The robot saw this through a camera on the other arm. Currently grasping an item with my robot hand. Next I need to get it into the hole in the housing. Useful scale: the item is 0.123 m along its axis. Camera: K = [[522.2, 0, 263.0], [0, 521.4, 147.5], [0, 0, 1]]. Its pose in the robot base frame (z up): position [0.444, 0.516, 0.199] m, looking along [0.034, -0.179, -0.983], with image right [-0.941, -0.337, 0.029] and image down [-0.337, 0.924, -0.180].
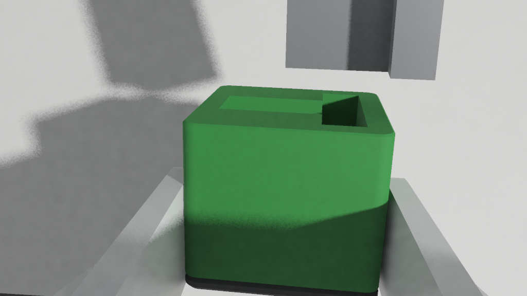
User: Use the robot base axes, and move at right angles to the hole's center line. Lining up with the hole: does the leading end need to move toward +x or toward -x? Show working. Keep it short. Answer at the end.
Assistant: Move to the right ≈ -13.3 mm, along [-0.96, -0.26, 0.12]
Move further from the camera ≈ -6.0 mm, along [0.02, -0.48, -0.88]
x: -13.3 × -0.96 + -6.0 × 0.02 = 12.6 mm
=> +x
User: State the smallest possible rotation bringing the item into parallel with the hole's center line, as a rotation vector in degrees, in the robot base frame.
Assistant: [0, 0, -1]
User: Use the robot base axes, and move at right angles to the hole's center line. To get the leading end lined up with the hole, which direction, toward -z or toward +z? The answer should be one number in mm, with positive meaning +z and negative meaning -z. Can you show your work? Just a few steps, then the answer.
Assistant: Move to the right ≈ -13.3 mm, along [-0.96, -0.26, 0.12]
Move further from the camera ≈ -6.0 mm, along [0.02, -0.48, -0.88]
z: -13.3 × 0.12 + -6.0 × -0.88 = 3.7 mm
=> 3.7
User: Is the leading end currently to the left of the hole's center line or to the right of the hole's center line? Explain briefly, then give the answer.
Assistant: Leading end at (355, 66), hole at (292, 105)
Gap along the axis ≈ 8.3 mm
Pushed straight in, it lands at (352, 103)
Its miss has a component of 59.9 px to the right
Scale that way ≈ 4.51 px/mm
Offset = 59.9 / 4.51 = 13.3 mm
=> Right
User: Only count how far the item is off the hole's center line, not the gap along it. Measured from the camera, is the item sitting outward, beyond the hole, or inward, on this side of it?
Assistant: Outward
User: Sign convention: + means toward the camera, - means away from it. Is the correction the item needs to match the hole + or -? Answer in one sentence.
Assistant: The correction is +.
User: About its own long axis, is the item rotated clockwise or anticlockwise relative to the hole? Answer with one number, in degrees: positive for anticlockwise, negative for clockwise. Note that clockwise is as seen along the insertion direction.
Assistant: -3
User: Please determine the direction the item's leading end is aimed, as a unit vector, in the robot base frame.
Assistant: [-0.30, 0.84, -0.46]
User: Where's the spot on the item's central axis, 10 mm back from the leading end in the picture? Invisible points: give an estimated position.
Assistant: (359, 20)
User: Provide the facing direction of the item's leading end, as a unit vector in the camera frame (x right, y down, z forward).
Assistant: [-0.02, 0.96, 0.29]
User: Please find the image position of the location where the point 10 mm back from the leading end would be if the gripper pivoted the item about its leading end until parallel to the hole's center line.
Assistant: (359, 20)
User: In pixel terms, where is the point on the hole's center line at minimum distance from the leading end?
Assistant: (294, 67)
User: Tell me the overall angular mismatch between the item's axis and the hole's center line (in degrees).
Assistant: 1
